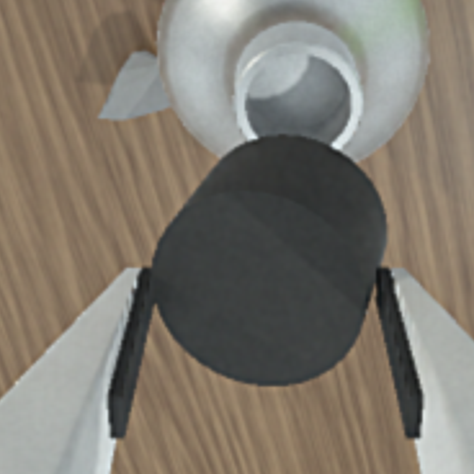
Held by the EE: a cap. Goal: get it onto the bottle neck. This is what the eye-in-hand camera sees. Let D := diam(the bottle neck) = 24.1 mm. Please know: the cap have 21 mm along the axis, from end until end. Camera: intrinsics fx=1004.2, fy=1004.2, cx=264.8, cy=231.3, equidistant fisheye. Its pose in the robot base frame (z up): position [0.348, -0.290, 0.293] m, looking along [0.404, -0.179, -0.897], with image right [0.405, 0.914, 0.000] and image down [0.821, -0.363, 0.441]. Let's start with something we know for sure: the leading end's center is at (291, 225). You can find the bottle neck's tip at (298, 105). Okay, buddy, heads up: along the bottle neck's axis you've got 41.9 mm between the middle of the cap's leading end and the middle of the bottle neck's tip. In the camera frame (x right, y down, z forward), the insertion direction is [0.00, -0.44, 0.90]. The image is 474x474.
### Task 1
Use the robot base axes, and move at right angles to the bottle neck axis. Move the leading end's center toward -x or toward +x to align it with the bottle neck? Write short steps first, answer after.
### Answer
Move to the right ≈ 2.6 mm, along [0.33, 0.94, 0.00]
Move away from the viewer ≈ -4.0 mm, along [0.94, -0.33, 0.00]
x: 2.6 × 0.33 + -4.0 × 0.94 = -2.9 mm
Answer: -x

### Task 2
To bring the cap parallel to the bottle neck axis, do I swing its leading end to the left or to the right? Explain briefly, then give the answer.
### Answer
Leading end at (291, 225)
20 mm back along its center line: (258, 289)
If it were straight, that would be at (294, 293)
The difference has a component of 36.5 px to the left
At about 7.73 px/mm, that's 36.5 / 7.73 = 4.7 mm
Its rear end leans asin(4.7 / 20) = 14° that way, so its leading end points to the right
Answer: left

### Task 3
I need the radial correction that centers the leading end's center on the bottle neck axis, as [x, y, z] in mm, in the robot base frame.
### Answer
[-2.9, 3.8, 0.0]

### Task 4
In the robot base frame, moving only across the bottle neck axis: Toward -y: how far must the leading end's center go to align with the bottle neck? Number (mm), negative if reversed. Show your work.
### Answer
Move to the right ≈ 2.6 mm, along [0.33, 0.94, 0.00]
Move away from the viewer ≈ -4.0 mm, along [0.94, -0.33, 0.00]
y: 2.6 × 0.94 + -4.0 × -0.33 = 3.8 mm
Answer: -3.8

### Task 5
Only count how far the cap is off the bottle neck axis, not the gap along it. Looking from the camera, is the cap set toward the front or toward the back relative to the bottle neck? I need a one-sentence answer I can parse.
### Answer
It is set toward the back.

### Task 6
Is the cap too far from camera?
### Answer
Yes
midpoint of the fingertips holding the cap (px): (265, 283)
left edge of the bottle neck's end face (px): (236, 110)
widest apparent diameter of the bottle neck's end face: 125 px
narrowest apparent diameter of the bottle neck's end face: 118 px
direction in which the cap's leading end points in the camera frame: [0.24, -0.42, 0.88]
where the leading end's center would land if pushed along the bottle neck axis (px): (285, 126)
